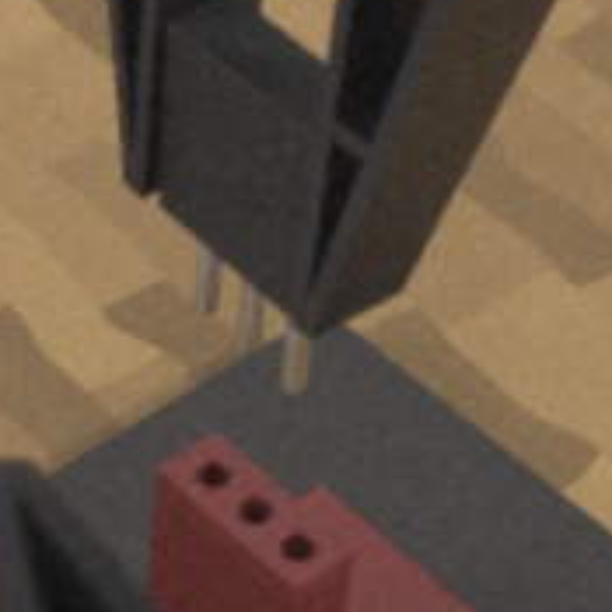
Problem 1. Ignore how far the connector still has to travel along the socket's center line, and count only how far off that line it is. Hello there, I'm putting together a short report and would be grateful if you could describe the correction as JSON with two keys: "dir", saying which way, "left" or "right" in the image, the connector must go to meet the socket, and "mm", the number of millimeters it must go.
{"dir": "right", "mm": 3.2}

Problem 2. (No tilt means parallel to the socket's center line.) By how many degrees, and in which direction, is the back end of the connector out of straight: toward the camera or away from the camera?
2°, toward the camera

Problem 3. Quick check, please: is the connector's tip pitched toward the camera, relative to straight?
No

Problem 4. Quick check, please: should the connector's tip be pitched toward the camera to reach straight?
Yes
